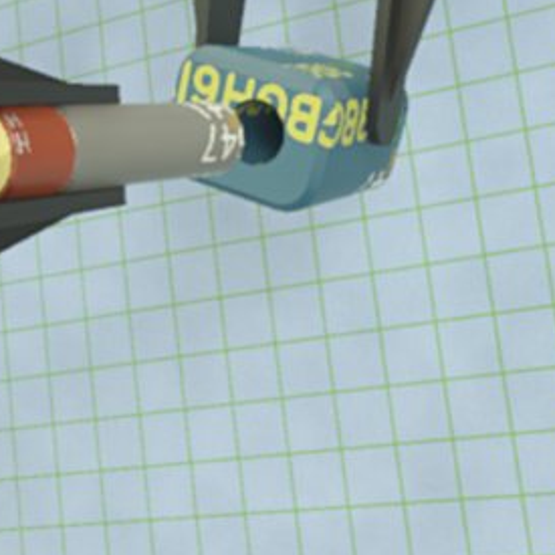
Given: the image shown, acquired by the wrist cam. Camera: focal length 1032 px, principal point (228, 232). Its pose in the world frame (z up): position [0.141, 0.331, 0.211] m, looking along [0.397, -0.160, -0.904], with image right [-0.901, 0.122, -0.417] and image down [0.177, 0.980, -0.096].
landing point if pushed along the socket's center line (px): (286, 128)
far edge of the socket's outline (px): (225, 135)
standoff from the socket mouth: 23.4 mm
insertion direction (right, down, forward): [0.49, -0.14, 0.86]
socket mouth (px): (254, 132)

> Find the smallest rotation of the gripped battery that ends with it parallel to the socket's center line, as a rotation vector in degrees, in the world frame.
[-2, -4, 1]

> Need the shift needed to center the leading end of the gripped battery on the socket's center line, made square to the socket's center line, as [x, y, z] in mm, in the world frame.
[5.9, -0.9, -0.6]

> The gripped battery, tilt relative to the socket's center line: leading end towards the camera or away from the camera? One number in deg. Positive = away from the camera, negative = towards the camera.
-4.9
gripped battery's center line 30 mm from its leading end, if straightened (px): (86, 154)

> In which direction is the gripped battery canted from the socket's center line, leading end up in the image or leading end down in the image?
down
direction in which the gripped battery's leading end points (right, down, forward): [0.57, -0.12, 0.81]
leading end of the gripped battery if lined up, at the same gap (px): (179, 141)

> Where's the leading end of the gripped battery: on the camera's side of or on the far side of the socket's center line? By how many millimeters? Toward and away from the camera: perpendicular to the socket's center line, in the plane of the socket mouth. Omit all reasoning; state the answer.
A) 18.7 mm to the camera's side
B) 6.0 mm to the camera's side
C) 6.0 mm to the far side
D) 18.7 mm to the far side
B

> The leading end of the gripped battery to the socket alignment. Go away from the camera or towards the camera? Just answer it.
away

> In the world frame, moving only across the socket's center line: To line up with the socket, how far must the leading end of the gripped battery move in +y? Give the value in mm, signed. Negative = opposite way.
-0.9

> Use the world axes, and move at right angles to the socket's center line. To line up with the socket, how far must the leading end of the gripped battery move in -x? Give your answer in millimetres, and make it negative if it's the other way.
-5.9

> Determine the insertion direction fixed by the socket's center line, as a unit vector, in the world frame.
[-0.13, -0.22, -0.97]
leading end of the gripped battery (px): (214, 138)
